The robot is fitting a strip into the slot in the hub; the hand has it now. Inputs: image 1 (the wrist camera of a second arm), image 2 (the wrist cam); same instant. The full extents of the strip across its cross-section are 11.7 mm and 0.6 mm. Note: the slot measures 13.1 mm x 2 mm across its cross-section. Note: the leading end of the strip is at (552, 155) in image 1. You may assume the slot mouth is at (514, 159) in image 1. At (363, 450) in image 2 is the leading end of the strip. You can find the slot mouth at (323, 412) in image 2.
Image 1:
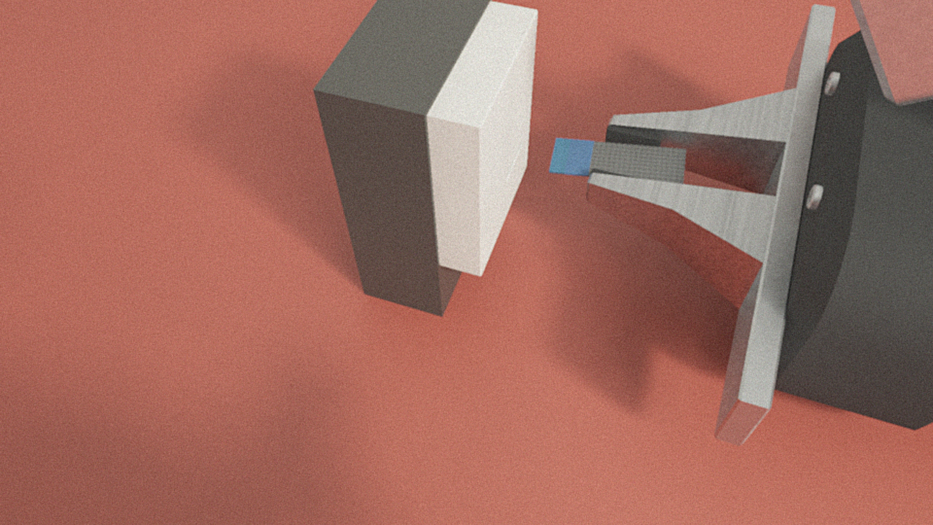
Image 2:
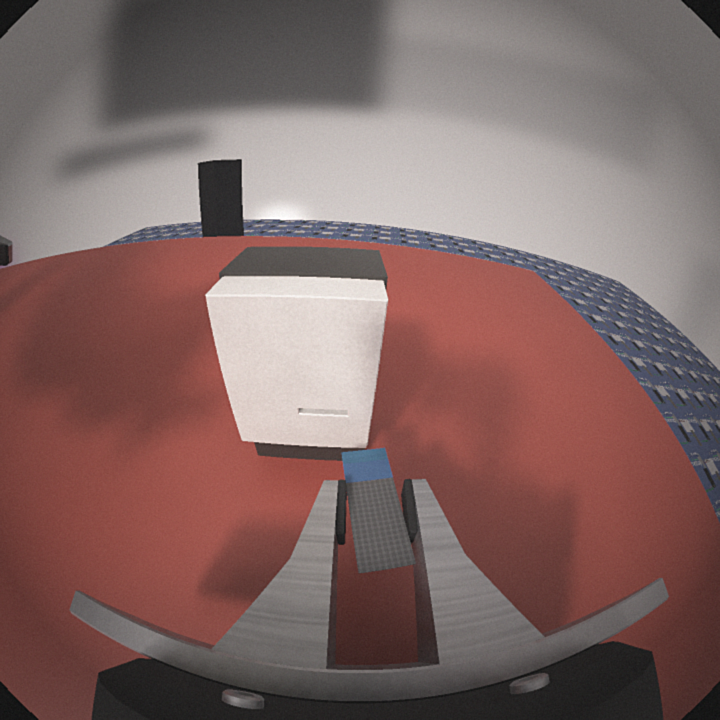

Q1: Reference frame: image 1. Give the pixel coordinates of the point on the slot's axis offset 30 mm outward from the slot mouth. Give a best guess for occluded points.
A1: (635, 187)
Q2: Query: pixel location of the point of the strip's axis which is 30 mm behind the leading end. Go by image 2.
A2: (384, 555)
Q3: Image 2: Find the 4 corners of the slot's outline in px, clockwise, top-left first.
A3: (298, 408), (348, 411), (347, 416), (299, 413)
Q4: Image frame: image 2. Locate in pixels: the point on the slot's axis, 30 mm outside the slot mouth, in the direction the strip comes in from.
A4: (315, 517)
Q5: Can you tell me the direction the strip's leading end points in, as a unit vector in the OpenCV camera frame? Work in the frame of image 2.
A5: [-0.14, -0.53, 0.84]
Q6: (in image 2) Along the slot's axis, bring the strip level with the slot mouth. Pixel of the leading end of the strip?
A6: (362, 430)
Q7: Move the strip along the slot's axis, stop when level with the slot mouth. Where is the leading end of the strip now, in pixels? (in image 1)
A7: (526, 148)
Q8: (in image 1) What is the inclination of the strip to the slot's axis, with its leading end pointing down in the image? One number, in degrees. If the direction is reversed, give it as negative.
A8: 8
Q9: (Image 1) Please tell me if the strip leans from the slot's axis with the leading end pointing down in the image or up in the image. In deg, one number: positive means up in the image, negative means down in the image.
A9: -8
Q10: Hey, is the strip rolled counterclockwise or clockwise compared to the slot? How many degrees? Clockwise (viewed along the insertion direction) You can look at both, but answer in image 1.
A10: Counterclockwise, 4°
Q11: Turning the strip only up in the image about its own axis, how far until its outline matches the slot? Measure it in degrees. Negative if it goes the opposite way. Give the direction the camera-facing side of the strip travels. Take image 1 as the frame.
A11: 4
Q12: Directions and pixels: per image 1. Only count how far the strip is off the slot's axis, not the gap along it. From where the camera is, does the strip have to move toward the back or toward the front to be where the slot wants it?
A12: front
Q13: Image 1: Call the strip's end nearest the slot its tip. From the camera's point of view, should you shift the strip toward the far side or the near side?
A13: The near side
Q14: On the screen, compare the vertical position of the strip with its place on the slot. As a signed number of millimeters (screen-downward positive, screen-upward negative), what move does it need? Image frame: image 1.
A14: +3.1 mm
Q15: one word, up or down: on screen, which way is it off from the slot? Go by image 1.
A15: up
